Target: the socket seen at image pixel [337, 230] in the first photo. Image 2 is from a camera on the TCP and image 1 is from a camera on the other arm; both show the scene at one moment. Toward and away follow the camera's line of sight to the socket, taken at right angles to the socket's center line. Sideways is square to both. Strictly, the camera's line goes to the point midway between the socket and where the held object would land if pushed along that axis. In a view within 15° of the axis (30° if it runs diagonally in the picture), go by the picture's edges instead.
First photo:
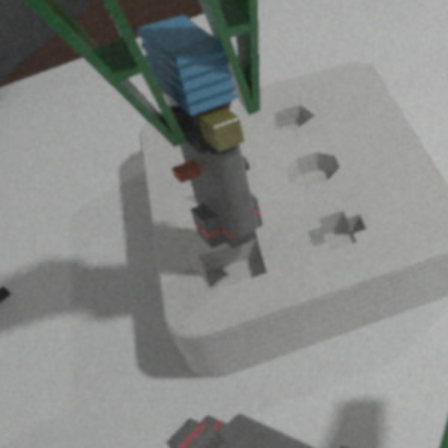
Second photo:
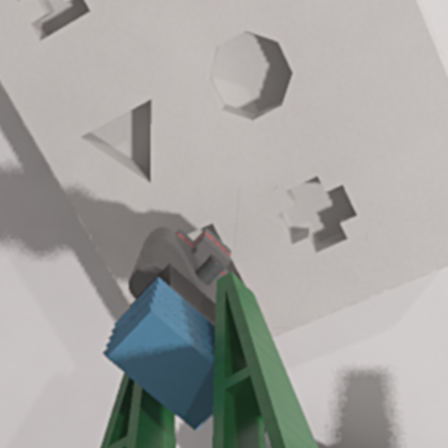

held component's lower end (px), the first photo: [231, 231]
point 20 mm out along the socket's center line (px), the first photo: [320, 176]
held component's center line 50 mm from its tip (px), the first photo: [189, 72]
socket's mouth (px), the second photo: [316, 215]
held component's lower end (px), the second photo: [195, 262]
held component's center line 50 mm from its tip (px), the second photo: [178, 349]
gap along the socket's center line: 0.85 cm
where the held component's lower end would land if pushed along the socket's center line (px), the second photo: [200, 250]
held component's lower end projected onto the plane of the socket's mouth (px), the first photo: [240, 252]
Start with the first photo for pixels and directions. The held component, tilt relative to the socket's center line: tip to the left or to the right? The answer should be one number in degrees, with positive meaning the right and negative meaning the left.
-6.6
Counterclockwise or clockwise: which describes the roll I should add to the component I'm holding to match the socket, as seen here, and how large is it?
Clockwise, 20.2°.
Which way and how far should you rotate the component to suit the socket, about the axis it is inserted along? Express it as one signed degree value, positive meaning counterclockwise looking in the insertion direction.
-20.2°
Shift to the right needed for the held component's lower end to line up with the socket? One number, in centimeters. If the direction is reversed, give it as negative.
2.79
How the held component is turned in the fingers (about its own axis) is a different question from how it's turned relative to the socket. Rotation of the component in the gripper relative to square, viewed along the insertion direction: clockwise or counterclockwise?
Counterclockwise
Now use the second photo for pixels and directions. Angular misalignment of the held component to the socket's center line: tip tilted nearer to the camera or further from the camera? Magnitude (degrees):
further, 4.3°
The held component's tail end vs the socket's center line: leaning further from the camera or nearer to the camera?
nearer
